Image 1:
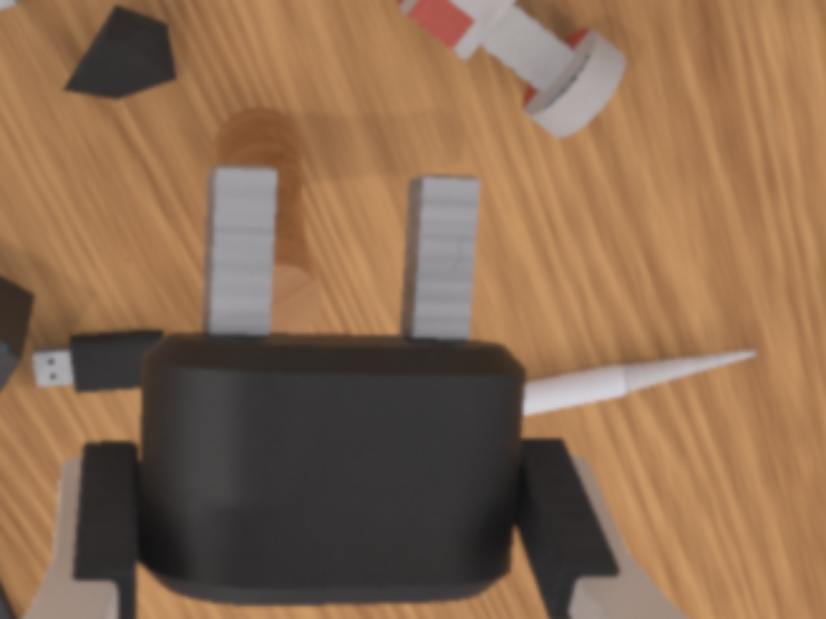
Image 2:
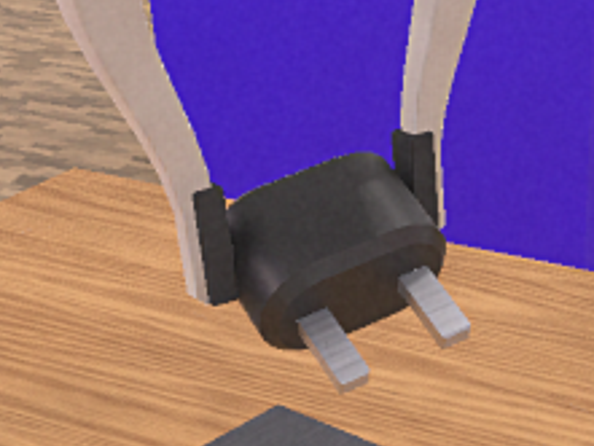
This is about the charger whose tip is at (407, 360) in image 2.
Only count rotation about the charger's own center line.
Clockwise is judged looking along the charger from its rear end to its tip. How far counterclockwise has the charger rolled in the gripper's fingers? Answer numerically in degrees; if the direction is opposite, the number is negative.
-11
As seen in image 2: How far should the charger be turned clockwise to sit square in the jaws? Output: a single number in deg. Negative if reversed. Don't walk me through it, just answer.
11
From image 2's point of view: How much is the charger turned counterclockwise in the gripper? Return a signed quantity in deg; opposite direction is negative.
11
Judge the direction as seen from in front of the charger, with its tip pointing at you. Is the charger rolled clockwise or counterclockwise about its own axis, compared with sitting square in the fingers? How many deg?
counterclockwise, 11°
